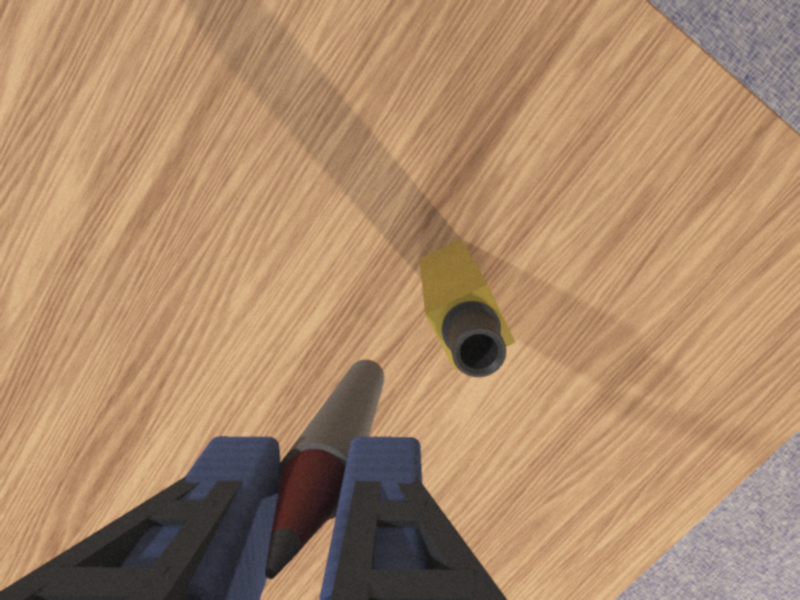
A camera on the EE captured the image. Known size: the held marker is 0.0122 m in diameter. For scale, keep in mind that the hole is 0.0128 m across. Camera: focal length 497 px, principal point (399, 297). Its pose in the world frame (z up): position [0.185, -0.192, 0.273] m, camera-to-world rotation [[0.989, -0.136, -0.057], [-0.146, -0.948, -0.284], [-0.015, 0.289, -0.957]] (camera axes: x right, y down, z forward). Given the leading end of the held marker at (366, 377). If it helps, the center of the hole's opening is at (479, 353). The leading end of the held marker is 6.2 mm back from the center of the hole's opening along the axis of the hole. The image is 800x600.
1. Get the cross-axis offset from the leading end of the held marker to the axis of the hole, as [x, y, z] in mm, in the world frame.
[37.8, 0.5, 0.0]
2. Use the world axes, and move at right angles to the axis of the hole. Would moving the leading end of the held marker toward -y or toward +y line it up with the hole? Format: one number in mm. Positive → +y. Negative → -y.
1
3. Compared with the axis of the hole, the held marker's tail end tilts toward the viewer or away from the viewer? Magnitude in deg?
15 degrees toward
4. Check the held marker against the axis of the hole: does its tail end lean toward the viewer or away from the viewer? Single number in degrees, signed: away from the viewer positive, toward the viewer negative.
-15
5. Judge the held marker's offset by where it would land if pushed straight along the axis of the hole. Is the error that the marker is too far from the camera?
Yes
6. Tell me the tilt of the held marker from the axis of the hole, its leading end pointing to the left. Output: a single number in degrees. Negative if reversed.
1
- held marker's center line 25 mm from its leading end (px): (357, 394)
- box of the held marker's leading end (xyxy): [350, 361, 381, 392]
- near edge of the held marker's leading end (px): (364, 361)
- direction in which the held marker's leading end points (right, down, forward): [0.02, -0.02, 1.00]
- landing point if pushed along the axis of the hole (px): (367, 369)
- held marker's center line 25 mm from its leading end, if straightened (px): (359, 417)
